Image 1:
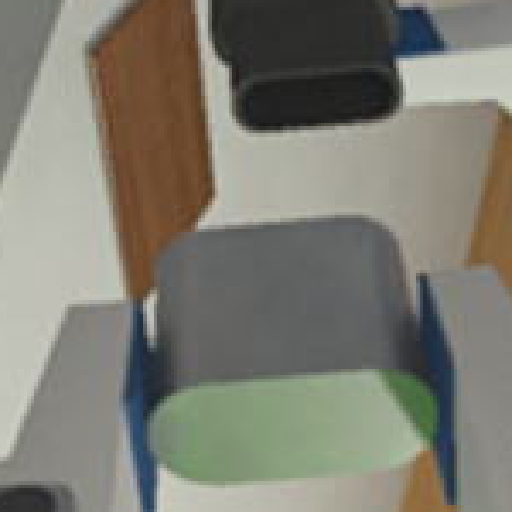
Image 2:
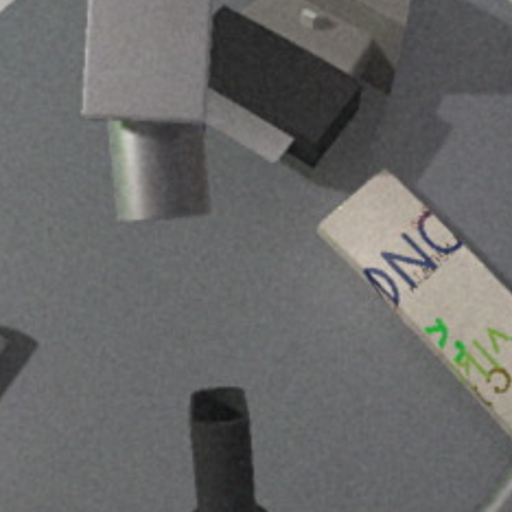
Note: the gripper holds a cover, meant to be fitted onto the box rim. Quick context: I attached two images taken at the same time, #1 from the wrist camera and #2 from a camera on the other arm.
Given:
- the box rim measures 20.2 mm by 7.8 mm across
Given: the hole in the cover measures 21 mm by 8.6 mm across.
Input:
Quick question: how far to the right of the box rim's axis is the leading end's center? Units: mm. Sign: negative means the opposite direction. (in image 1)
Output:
-6
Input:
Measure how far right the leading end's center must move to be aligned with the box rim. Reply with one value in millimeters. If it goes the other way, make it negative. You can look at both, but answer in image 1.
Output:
6
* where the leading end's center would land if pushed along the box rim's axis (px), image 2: (183, 396)
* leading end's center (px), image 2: (166, 217)
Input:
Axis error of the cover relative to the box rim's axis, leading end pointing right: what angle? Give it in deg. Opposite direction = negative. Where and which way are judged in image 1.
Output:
0
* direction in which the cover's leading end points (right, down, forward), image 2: [0.09, 0.97, 0.22]
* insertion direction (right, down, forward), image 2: [0.09, 0.97, 0.23]
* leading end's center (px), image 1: (279, 269)
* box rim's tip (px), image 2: (218, 404)
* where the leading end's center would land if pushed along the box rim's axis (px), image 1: (267, 140)
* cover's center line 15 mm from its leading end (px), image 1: (287, 367)
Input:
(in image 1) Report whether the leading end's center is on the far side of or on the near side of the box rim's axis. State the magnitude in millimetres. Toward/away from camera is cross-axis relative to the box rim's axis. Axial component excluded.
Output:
5 mm to the far side
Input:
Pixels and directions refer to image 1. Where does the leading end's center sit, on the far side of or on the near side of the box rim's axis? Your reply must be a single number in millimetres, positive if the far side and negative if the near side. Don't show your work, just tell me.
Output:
5
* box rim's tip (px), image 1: (317, 99)
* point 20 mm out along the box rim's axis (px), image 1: (333, 194)
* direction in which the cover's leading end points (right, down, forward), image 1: [0.00, -0.40, 0.92]
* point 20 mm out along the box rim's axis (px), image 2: (205, 256)
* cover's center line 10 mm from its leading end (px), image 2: (159, 145)
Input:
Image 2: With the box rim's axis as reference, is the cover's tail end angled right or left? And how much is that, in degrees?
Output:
0 deg
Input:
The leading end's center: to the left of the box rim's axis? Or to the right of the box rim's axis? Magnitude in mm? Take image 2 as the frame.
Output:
5 mm left
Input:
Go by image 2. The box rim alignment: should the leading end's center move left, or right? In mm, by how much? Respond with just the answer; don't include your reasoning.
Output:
5 mm right
